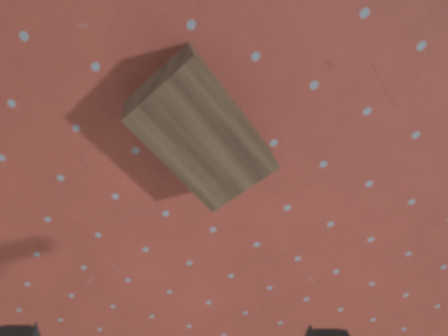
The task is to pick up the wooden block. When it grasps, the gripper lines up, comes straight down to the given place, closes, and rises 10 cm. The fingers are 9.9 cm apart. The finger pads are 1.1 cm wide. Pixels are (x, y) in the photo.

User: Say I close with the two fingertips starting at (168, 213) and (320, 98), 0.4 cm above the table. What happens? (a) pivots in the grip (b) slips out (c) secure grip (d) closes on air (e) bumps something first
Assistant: c
